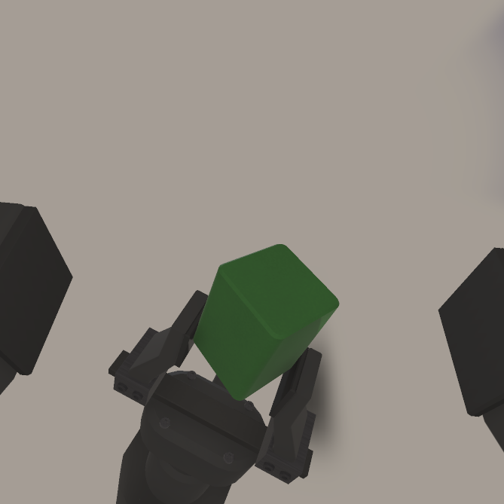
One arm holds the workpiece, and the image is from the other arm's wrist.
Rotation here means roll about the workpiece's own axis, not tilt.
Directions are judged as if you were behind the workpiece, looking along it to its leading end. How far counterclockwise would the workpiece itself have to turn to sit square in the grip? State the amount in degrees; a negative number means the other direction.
-30

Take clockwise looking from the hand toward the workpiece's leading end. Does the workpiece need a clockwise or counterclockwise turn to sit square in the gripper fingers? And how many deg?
Clockwise, 30°

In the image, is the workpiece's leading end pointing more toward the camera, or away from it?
Toward
